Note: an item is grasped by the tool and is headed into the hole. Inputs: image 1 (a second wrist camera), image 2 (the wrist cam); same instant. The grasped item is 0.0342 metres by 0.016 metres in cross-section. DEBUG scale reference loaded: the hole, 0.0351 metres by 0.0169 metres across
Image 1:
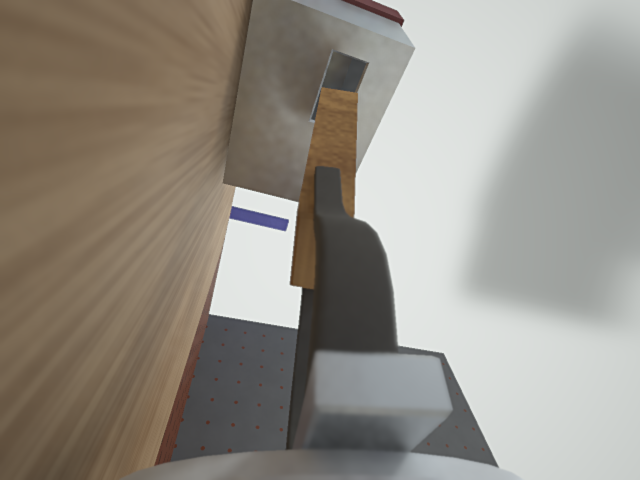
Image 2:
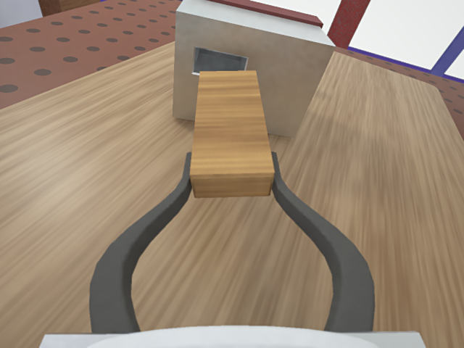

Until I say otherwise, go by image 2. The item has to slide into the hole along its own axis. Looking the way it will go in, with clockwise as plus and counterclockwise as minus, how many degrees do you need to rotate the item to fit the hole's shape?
+11.2°
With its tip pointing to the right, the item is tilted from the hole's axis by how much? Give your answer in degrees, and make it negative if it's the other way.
-2.8
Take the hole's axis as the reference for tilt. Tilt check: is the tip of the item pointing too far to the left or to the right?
left
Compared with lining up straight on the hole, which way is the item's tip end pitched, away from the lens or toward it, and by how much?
Toward the lens, 5.1°
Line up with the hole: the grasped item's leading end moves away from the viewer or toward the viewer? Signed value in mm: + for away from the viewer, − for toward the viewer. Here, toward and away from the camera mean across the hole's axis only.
-0.9
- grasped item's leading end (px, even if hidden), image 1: (334, 124)
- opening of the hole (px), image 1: (337, 93)
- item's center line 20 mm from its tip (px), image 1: (331, 147)
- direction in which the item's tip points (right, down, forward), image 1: [0.09, -0.72, 0.69]
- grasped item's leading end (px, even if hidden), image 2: (228, 82)
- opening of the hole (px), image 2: (219, 65)
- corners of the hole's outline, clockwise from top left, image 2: (195, 47), (247, 58), (241, 82), (193, 72)
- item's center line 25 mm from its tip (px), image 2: (229, 105)
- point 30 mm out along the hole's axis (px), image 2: (217, 85)
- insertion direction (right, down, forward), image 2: [0.01, -0.70, 0.71]
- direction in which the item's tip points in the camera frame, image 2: [-0.03, -0.77, 0.64]
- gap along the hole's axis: 21.9 mm
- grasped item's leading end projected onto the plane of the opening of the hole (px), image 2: (228, 68)
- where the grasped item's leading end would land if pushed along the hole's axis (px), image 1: (332, 105)
